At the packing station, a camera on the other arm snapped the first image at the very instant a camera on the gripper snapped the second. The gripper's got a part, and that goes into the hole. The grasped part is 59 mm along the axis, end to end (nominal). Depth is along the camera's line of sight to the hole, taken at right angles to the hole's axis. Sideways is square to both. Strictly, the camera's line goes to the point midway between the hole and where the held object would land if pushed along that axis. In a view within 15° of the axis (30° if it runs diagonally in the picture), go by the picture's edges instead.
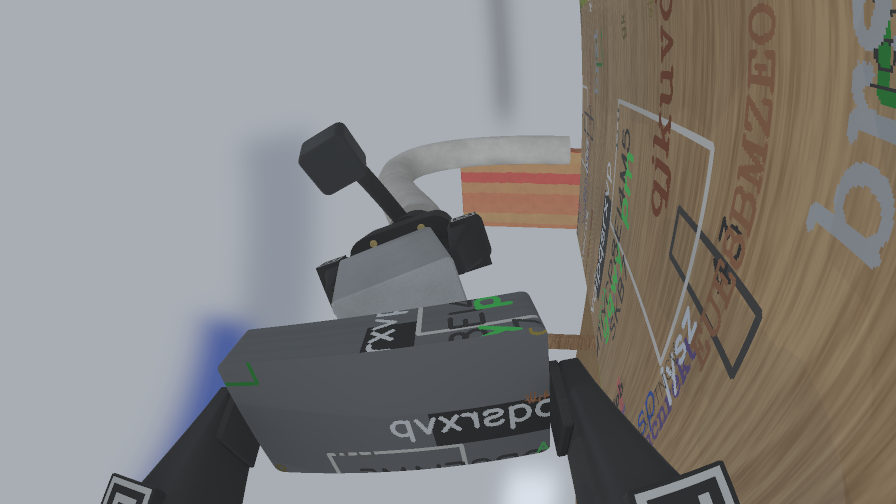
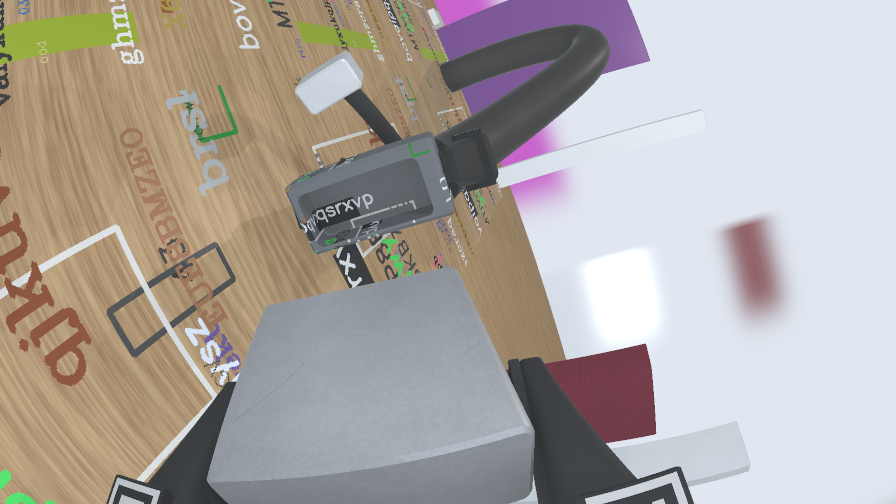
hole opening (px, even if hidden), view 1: (400, 375)
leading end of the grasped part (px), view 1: (400, 305)
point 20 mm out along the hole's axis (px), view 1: (406, 336)
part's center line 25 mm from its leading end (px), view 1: (396, 284)
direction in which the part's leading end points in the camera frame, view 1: [0.21, 0.29, -0.93]
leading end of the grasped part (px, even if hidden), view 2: (367, 323)
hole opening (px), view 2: (363, 204)
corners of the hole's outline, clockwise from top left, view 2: (295, 197), (415, 156), (435, 213), (319, 248)
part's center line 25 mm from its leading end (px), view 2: (368, 380)
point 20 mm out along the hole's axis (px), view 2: (353, 222)
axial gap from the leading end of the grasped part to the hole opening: 71 mm
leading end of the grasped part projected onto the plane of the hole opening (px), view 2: (394, 226)
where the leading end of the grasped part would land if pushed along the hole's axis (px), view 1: (377, 417)

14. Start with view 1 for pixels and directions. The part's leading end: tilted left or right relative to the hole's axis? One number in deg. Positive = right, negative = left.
10

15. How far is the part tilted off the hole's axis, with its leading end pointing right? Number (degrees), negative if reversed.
10

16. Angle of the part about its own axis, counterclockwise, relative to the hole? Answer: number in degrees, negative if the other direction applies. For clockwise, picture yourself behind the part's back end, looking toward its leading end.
-9

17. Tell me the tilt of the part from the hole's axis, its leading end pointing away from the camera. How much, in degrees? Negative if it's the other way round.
-4

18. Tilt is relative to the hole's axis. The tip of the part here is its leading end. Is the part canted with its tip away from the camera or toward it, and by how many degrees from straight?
Tip toward the camera, 4°

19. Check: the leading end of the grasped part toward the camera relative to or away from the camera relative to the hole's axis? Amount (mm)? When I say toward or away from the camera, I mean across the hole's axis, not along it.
away, 17 mm

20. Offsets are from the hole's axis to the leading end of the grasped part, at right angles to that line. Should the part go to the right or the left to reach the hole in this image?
The right

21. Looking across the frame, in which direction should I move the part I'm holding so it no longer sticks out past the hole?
To the right.

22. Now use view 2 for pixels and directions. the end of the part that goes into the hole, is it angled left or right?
left

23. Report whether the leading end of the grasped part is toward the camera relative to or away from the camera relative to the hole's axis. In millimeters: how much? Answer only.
away, 4 mm
